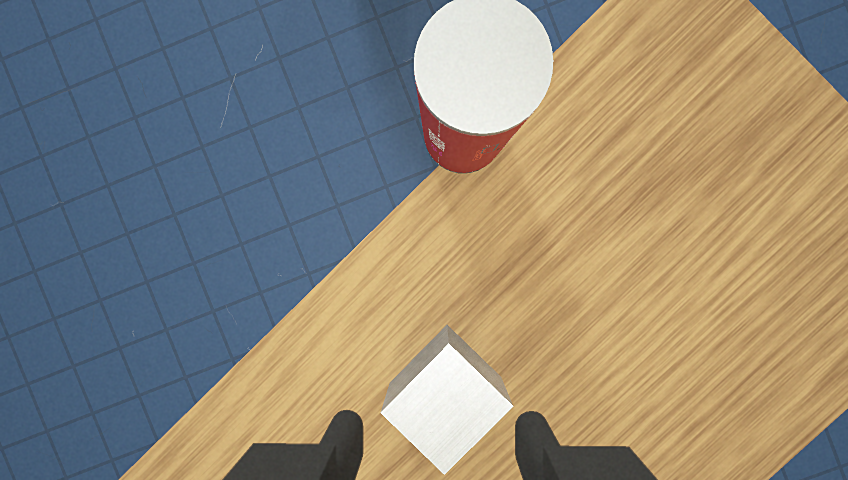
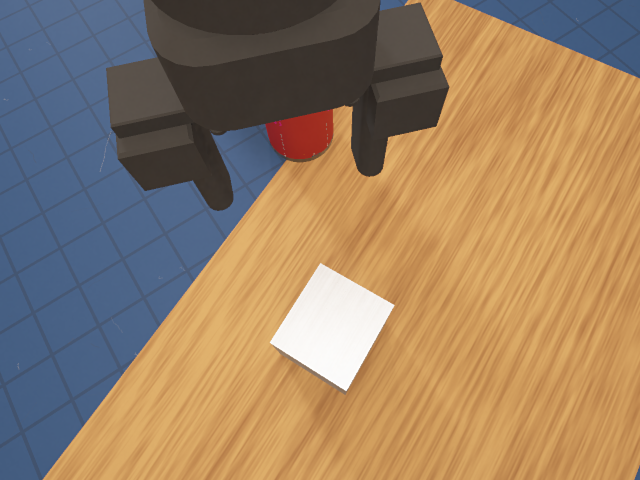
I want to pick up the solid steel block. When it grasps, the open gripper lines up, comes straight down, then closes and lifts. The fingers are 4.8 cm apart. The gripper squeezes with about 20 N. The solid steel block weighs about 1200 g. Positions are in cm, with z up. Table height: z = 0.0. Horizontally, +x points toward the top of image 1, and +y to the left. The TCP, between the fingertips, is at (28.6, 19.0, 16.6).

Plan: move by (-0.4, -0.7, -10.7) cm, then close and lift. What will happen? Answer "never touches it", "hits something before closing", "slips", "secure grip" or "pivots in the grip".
never touches it

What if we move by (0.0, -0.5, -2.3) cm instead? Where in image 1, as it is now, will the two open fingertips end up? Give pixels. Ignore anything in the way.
(388, 407) and (517, 408)

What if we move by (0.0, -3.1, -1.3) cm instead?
(458, 420) and (598, 421)

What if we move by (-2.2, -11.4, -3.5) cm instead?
(667, 454) and (793, 455)

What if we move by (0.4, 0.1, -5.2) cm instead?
(380, 371) and (490, 372)

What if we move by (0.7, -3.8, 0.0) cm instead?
(482, 415) and (634, 416)

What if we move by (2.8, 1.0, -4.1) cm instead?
(354, 324) and (472, 324)
